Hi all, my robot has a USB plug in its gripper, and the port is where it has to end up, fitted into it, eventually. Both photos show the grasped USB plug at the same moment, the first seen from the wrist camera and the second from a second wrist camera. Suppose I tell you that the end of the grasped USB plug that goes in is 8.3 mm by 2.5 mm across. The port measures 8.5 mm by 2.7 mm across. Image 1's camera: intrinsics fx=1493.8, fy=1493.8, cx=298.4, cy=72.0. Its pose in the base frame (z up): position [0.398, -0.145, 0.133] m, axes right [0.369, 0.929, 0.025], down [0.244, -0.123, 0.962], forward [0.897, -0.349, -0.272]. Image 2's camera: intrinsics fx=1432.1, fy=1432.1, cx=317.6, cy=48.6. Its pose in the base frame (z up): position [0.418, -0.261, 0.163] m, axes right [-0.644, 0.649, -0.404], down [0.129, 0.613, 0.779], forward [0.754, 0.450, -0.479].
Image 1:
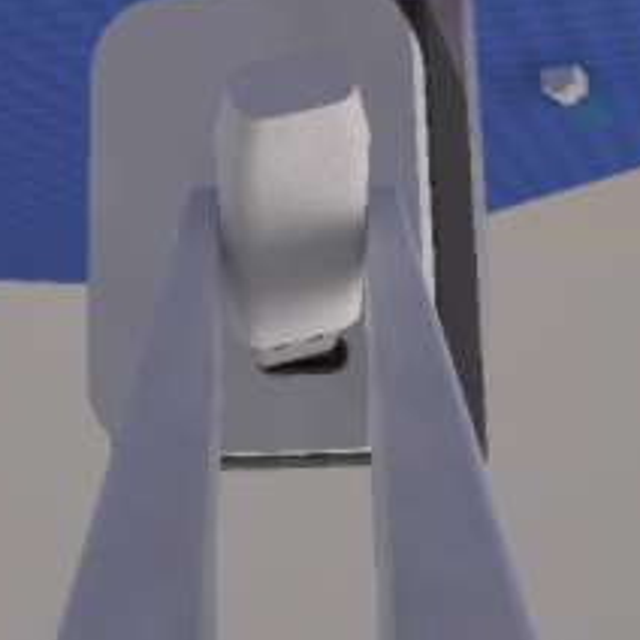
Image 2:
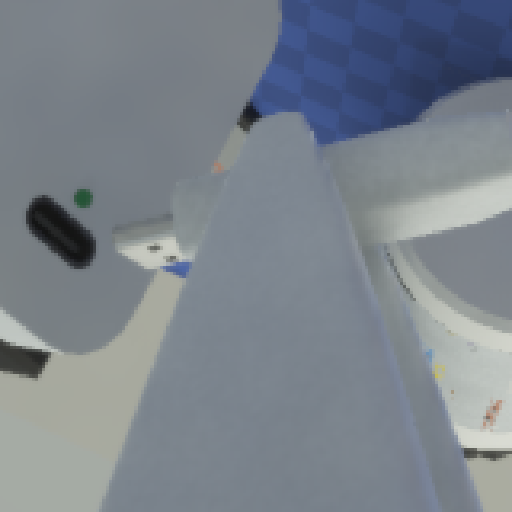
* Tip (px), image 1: (294, 348)
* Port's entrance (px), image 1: (302, 354)
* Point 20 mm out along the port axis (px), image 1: (255, 336)
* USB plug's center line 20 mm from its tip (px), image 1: (293, 224)
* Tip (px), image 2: (130, 248)
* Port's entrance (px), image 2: (61, 233)
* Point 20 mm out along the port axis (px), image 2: (200, 246)
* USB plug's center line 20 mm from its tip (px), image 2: (327, 201)
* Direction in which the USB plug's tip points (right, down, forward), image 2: [-0.93, 0.25, 0.26]
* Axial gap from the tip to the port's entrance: 9.5 mm
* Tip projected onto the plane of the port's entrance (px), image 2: (68, 242)
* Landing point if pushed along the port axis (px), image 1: (314, 356)

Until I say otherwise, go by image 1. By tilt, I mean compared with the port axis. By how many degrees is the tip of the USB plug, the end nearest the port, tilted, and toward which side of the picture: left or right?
10.6° to the left

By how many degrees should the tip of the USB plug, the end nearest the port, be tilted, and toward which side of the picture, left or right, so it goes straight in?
10.6° to the right

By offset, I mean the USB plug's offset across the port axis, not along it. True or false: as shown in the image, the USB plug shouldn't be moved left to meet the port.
False

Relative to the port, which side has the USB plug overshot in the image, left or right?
Right

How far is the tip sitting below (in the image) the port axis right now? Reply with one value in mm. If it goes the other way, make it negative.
0.2

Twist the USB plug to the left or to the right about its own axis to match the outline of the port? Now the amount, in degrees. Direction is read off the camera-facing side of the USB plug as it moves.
Left, 18.3°

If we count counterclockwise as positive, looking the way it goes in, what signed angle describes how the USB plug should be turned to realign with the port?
-18.3°

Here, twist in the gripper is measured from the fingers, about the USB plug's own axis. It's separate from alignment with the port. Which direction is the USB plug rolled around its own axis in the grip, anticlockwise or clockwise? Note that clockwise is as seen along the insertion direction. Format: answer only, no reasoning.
Anticlockwise

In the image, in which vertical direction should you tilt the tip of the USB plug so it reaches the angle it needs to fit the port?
Up

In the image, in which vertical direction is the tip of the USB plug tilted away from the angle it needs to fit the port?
Down
